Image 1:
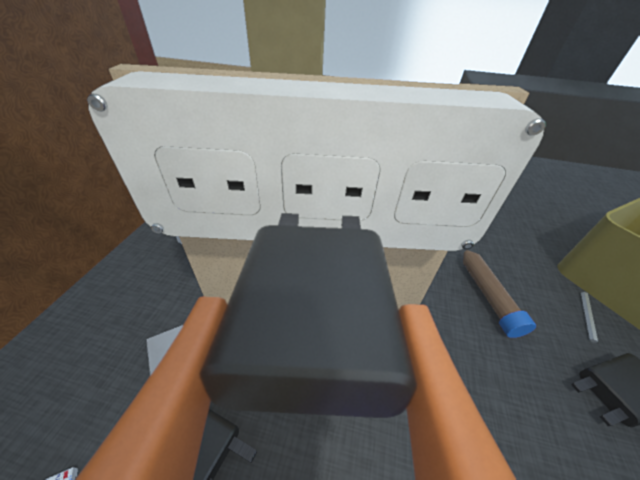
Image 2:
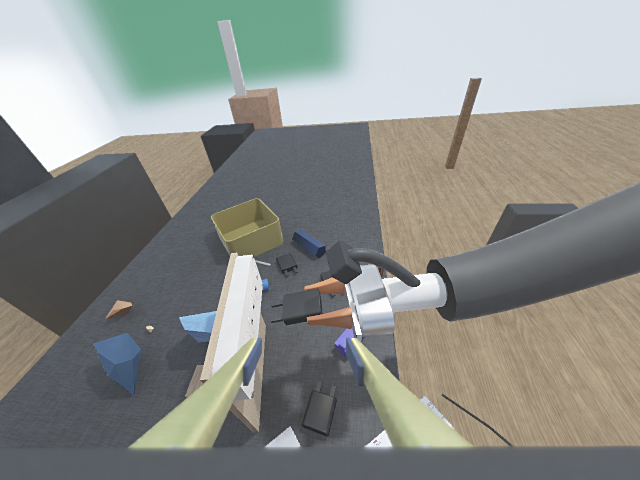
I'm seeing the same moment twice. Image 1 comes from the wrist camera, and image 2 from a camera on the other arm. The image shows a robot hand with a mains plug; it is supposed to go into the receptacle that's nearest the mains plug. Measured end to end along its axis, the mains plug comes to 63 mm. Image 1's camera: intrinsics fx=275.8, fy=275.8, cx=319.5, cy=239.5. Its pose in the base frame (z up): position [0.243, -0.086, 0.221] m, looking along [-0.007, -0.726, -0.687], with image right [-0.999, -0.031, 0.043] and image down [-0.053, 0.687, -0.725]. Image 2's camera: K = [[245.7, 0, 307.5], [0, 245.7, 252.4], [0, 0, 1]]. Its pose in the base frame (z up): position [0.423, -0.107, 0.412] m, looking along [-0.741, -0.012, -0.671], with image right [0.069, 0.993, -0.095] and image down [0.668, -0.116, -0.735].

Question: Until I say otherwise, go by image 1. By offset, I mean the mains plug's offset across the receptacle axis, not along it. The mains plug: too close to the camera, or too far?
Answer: Too close
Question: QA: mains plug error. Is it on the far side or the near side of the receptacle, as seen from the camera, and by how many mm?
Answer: Near side, 4 mm
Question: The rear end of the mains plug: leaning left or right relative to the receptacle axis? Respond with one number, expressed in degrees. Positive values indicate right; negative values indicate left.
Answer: -1
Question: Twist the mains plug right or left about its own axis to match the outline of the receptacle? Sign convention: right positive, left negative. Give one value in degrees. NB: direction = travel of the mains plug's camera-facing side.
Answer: 1
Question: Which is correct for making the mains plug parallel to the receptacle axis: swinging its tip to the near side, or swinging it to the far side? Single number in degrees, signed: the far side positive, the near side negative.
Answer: -8
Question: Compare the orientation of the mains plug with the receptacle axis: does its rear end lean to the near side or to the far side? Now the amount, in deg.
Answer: 8° to the near side
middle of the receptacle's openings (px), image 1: (328, 190)
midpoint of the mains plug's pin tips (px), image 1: (320, 218)
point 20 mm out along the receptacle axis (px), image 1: (328, 219)
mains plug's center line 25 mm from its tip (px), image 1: (317, 261)
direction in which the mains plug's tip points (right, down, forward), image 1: [0.04, -0.58, 0.82]
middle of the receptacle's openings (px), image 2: (252, 313)
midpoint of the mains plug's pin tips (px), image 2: (271, 312)
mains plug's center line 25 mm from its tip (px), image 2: (290, 308)
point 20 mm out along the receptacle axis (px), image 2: (268, 312)
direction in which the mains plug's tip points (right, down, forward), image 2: [-0.97, 0.21, 0.12]
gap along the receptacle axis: 24 mm
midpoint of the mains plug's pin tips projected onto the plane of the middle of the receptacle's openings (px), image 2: (252, 314)
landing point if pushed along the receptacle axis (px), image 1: (321, 183)
